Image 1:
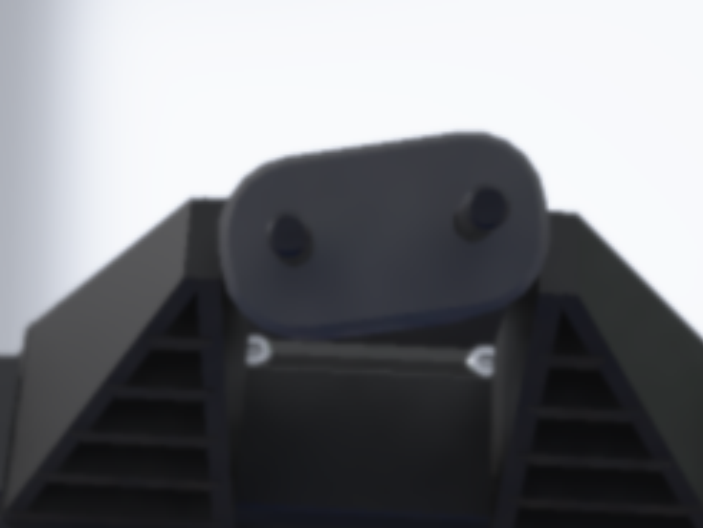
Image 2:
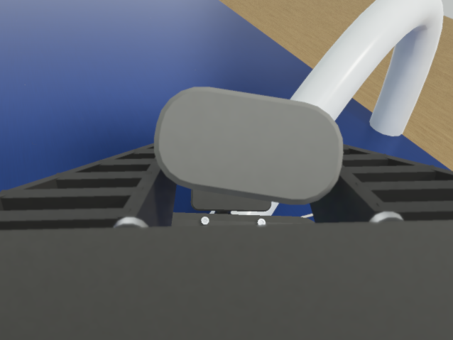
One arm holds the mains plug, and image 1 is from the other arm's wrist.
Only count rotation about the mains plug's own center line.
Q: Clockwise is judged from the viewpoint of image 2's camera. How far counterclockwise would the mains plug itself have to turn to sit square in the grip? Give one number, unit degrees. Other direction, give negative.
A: 10.1
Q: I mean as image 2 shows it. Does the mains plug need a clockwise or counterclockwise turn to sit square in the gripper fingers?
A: Counterclockwise
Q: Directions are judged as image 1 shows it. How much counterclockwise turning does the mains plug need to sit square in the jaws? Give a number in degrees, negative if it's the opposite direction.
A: -10.1
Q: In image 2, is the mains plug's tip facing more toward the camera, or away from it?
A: Away
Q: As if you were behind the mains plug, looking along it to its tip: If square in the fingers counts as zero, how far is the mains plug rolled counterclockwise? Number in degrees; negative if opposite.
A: -10.1
